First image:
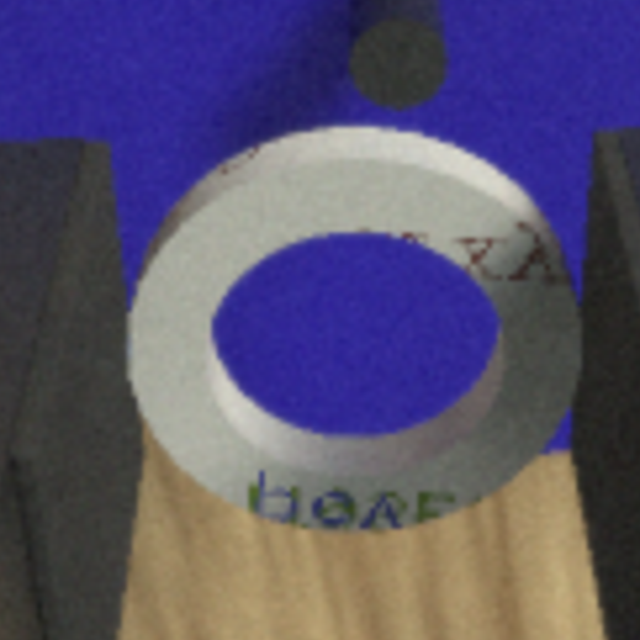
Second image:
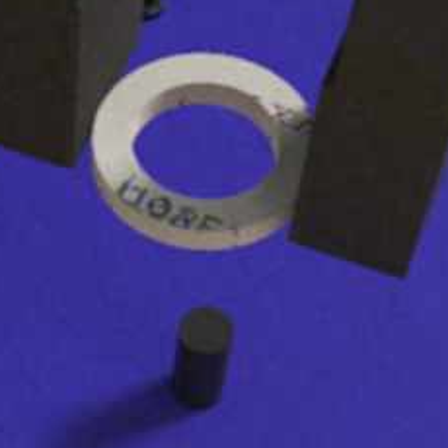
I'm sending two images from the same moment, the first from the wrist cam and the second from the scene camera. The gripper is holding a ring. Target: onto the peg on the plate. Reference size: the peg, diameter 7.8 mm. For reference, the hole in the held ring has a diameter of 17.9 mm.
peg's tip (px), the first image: (398, 65)
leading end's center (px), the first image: (354, 323)
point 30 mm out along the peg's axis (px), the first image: (413, 267)
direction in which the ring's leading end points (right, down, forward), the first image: [-0.02, -0.60, 0.80]
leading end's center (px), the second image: (202, 160)
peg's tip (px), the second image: (206, 329)
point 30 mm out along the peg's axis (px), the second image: (227, 199)
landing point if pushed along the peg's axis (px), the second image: (180, 320)
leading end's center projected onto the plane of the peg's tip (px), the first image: (349, 67)
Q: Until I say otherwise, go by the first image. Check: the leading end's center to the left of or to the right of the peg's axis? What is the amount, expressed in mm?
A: left, 3.9 mm
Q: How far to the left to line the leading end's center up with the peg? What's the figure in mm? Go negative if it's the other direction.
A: -3.9
